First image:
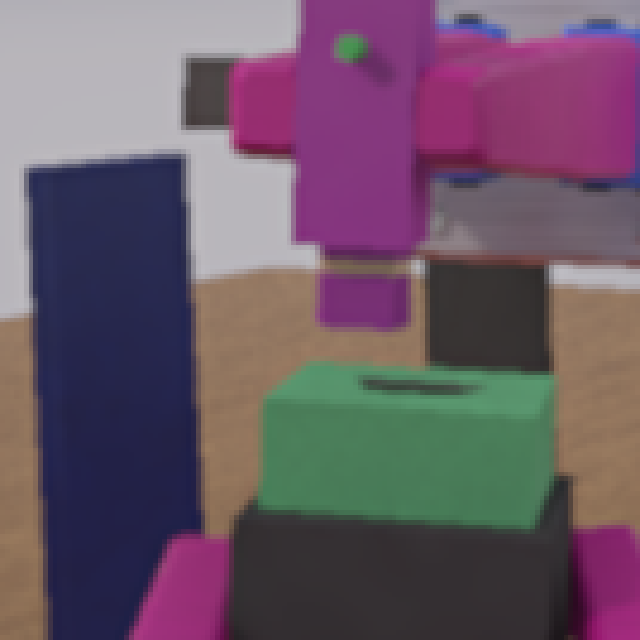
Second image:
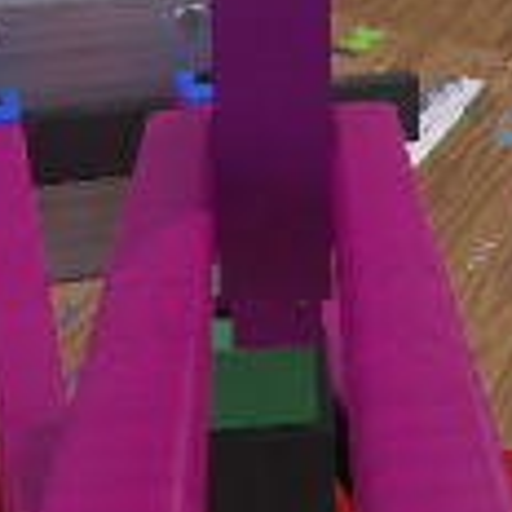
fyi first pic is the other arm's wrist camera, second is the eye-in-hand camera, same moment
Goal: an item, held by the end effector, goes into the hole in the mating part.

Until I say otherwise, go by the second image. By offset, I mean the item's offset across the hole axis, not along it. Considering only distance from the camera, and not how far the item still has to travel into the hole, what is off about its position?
It is too close to the camera
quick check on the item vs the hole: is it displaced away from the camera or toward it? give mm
toward the camera, 9.0 mm
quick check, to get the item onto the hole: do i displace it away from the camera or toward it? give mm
away from the camera, 9.0 mm
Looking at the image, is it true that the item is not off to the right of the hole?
No
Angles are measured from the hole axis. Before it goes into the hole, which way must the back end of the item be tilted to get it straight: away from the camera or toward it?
The back end must be tilted 2.3° away from the camera.
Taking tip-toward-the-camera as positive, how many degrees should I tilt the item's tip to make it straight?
2.3 degrees
